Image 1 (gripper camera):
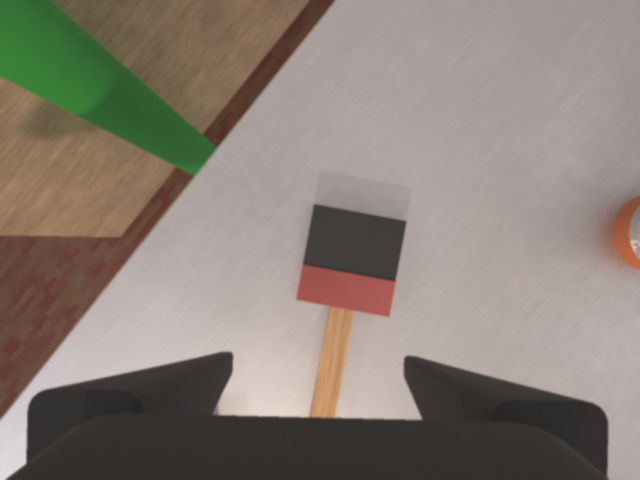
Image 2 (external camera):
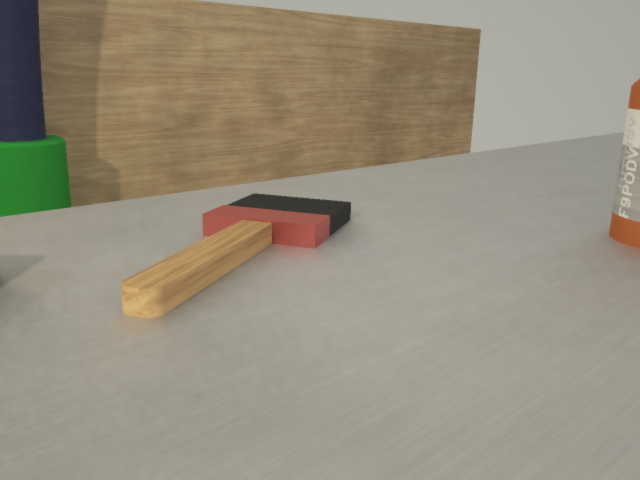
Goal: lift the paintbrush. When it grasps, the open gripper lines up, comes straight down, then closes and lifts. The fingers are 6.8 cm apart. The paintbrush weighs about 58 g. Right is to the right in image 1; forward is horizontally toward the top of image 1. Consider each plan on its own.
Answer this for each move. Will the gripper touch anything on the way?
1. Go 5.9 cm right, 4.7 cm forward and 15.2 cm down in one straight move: Yes.
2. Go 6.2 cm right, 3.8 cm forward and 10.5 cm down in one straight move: No.
